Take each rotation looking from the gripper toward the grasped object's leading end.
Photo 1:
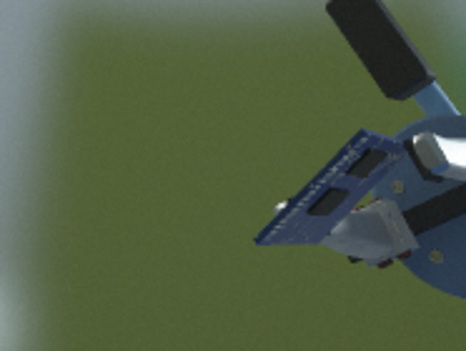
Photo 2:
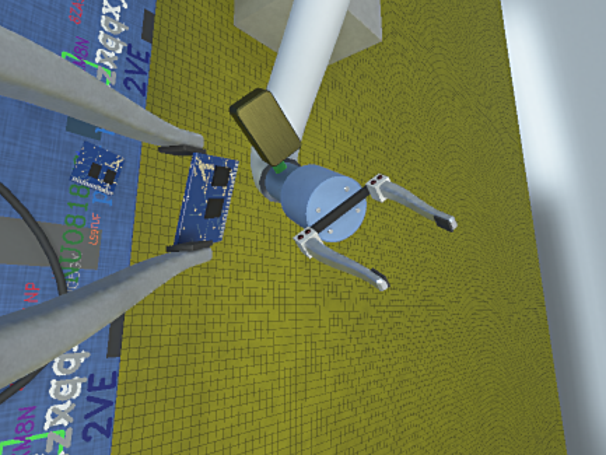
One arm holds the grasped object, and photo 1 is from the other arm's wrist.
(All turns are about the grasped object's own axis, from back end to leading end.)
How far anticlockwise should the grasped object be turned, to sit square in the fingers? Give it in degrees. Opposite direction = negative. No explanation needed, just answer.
17
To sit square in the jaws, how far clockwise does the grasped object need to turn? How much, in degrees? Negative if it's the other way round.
-17
